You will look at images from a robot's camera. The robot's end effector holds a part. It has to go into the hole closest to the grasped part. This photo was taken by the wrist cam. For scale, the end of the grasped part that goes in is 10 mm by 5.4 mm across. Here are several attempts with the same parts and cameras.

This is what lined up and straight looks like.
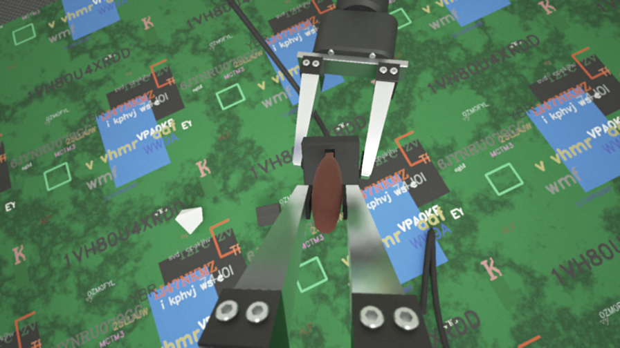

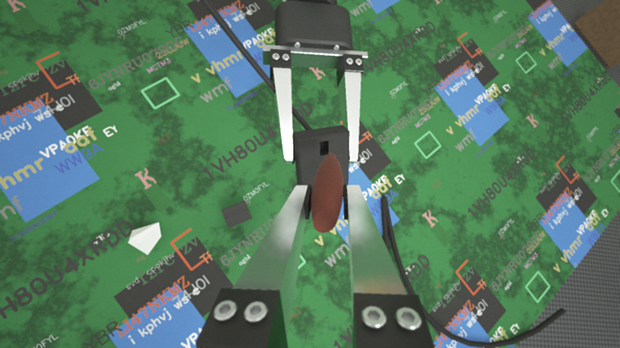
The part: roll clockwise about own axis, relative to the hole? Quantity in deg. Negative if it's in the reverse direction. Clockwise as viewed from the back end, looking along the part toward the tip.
23.9

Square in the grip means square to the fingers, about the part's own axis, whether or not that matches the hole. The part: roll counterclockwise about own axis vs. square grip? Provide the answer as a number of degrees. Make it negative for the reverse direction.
-23.9

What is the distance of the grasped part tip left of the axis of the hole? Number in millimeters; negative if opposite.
2.0

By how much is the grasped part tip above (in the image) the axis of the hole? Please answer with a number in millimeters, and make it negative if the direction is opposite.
-0.1

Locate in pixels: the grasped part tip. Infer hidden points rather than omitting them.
(329, 159)

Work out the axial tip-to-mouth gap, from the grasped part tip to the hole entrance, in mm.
18.3 mm

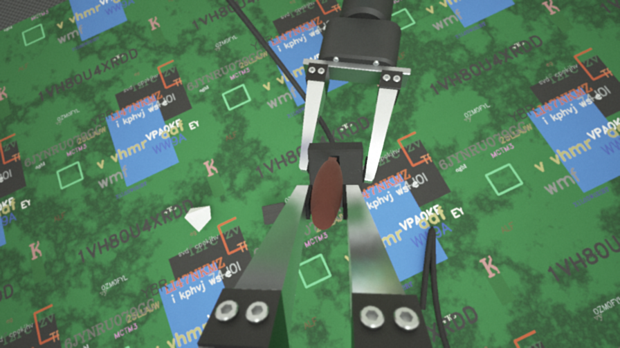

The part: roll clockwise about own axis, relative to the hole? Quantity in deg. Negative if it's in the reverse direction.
7.0

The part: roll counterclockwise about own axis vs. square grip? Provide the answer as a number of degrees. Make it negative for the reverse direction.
-7.2

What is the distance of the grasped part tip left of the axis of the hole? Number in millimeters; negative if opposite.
2.0

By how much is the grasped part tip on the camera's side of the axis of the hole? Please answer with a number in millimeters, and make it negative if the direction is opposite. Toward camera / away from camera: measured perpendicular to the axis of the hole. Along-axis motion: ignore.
4.6

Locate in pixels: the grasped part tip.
(332, 163)

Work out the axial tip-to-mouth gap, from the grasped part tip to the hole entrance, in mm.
12.3 mm

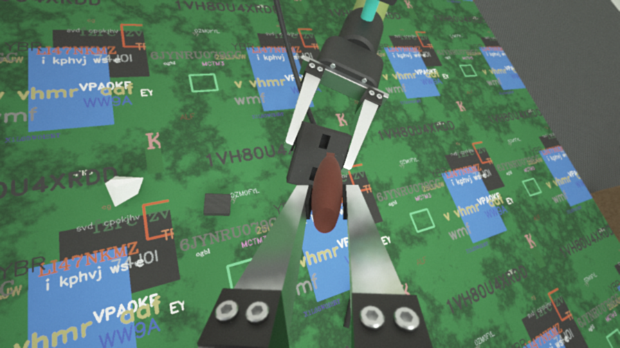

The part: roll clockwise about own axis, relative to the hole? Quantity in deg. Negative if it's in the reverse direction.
-10.2

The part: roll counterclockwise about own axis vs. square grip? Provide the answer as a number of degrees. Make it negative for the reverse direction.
-9.3

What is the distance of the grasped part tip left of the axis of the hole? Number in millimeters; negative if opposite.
1.3

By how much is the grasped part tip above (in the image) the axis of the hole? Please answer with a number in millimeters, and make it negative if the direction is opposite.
-6.9

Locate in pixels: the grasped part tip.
(329, 159)

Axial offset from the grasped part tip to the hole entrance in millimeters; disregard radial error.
Can't tell exactly when looking along the axis: roughly 24 to 47 mm. A side view would help.

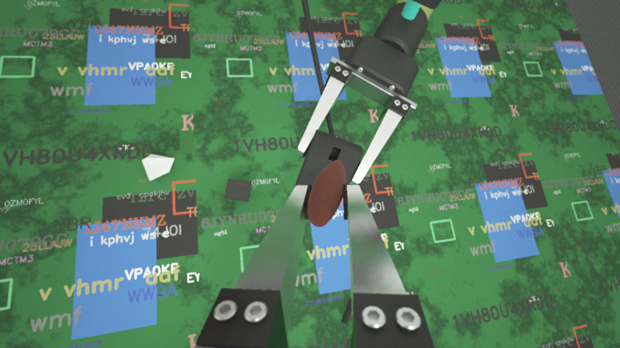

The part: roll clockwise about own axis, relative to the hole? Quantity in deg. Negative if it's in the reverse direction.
-23.2

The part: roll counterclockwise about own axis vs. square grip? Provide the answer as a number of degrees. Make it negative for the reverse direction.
-0.1

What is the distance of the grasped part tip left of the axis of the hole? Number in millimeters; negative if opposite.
-2.5

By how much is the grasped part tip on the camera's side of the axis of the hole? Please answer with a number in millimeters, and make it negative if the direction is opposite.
-0.6

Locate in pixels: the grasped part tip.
(338, 167)

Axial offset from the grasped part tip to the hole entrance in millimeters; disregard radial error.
Can't tell exactly from this far: roughly 21 to 44 mm. A closer look would help.

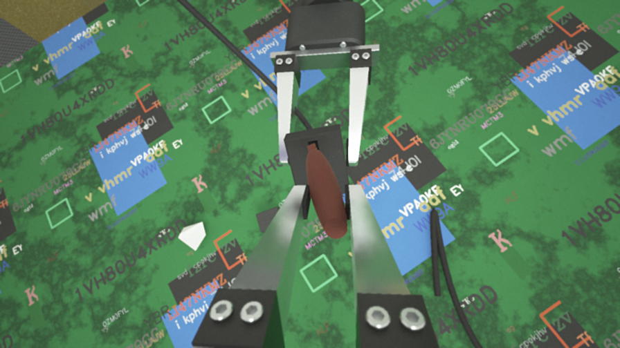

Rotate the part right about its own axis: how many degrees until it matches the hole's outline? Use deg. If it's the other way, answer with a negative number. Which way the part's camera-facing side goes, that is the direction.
9.6

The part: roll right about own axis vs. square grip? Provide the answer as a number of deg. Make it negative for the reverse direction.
-16.3

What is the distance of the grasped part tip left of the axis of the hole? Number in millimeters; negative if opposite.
0.5

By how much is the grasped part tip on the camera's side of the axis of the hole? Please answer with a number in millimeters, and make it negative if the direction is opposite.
1.8

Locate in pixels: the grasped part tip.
(313, 150)

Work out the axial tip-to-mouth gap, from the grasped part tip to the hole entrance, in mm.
8.3 mm

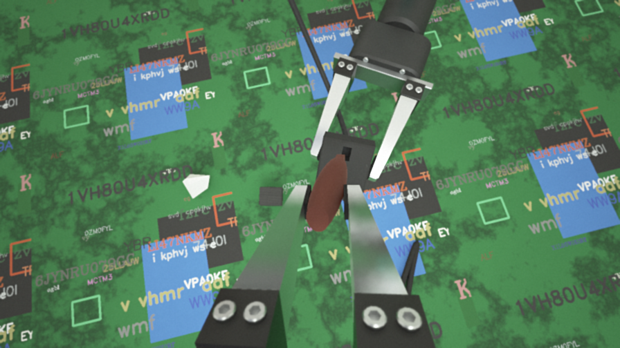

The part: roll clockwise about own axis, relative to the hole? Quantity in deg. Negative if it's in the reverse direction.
-11.7

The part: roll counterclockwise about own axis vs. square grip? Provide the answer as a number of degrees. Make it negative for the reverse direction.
-0.1

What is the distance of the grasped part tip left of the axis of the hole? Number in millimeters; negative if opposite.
2.8

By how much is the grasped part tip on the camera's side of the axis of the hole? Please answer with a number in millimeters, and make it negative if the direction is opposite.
4.1

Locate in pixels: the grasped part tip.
(340, 161)

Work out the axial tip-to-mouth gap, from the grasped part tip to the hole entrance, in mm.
25.7 mm

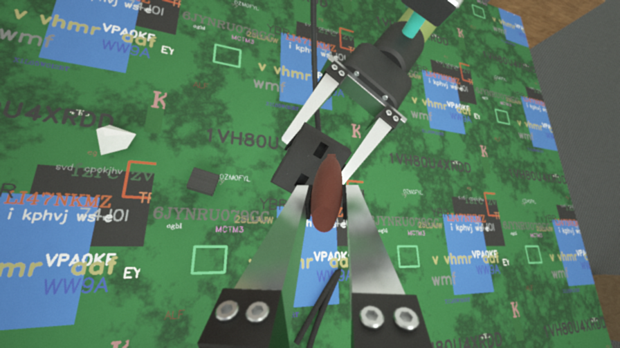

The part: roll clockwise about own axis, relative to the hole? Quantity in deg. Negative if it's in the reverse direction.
-33.8

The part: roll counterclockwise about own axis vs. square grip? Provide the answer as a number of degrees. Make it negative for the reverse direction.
0.2

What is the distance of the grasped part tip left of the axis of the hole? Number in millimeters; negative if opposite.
-7.3

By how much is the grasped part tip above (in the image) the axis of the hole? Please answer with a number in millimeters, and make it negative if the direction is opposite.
-4.5

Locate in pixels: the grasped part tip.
(331, 160)

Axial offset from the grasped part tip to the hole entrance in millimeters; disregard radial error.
Can't tell exactly when looking along the axis: roughly 5 to 26 mm. A side view would help.
